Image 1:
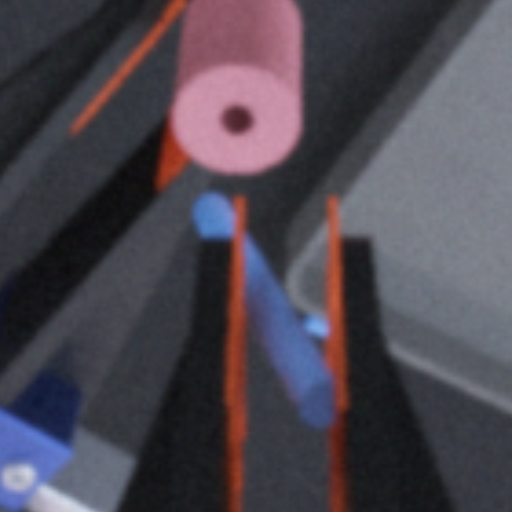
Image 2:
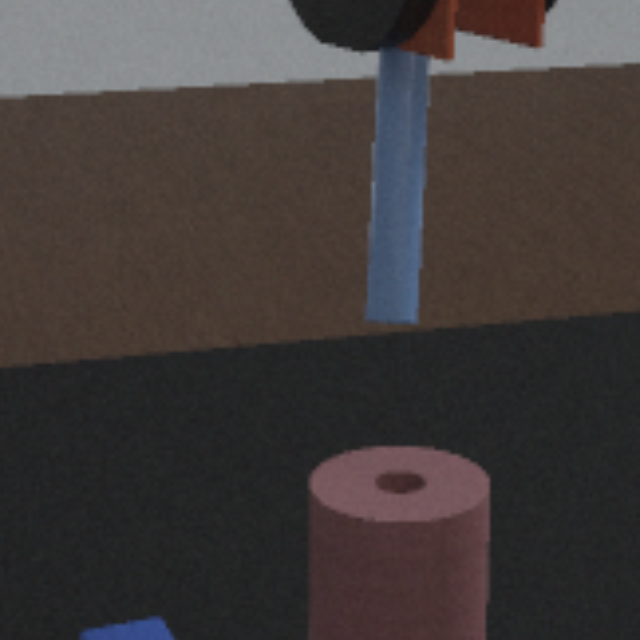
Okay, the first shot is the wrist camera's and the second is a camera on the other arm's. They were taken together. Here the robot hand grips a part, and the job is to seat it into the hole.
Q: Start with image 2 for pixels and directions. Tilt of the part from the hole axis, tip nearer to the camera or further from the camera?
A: Nearer
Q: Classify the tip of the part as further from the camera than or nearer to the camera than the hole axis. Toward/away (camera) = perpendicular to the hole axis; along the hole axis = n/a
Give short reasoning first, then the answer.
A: Image 2: tip at [391, 322], hole at [399, 482]
Image 1: tip at [211, 211], hole at [237, 120]
Let g be the gap along the axis, d the offset away from image 2's camera, and s the offset to the right in image 2
s ≈ -0.8 mm
In image 2 it looks 12.8 mm out along the axis: 0.91 g + 0.42 d = 12.8
In image 1 it looks 10.4 mm out along the axis: 0.55 g - 0.69 d + 0.46 s = 10.4
Solving: g = 15.5 mm, d = -3.2 mm
Answer: Nearer
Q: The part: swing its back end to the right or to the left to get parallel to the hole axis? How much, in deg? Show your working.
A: Tip at [391, 322]
20 mm back along its center line: [403, 73]
If it were straight, that would be at [393, 74]
The difference has a component of 10.0 px to the right
At about 12.78 px/mm, that's 10.0 / 12.78 = 0.8 mm
Its back end leans asin(0.8 / 20) = 2° that way, so its tip points to the left
Answer: Left, 2 deg
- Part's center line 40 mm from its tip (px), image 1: [302, 369]
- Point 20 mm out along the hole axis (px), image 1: [231, 221]
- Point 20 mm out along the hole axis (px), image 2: [402, 258]
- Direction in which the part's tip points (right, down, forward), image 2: [-0.05, 1.00, 0.01]
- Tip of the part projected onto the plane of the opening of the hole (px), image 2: [389, 497]
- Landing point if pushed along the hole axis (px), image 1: [216, 133]
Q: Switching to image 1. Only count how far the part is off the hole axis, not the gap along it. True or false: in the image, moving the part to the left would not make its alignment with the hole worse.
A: False
